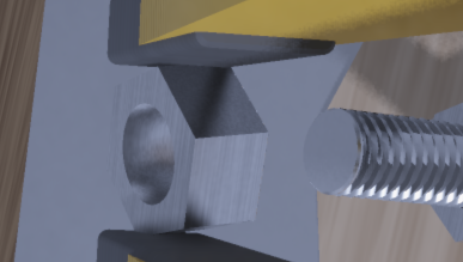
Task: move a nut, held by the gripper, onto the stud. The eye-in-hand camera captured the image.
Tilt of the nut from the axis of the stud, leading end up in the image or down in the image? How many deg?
10° up
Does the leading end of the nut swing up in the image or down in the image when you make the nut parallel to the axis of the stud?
down
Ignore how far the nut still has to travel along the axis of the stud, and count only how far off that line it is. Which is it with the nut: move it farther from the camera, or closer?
Move it farther from the camera, 1.4 mm.
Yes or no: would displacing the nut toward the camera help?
No
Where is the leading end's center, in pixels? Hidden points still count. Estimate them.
(218, 147)
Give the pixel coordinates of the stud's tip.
(329, 151)
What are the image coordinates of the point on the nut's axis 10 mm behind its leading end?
(148, 154)
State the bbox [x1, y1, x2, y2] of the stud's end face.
[301, 107, 359, 194]
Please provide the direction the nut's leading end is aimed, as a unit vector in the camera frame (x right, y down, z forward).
[0.91, -0.06, 0.40]
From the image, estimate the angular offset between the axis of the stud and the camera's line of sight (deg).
51
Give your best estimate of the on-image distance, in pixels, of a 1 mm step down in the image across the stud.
7.6
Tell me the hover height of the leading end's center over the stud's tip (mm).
18.2
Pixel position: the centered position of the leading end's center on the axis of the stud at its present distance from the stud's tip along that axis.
(213, 138)
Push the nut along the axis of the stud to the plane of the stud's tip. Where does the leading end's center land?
(335, 160)
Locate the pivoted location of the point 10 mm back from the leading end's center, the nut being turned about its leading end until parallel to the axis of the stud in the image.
(149, 140)
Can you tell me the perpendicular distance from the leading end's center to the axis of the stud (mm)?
1.8
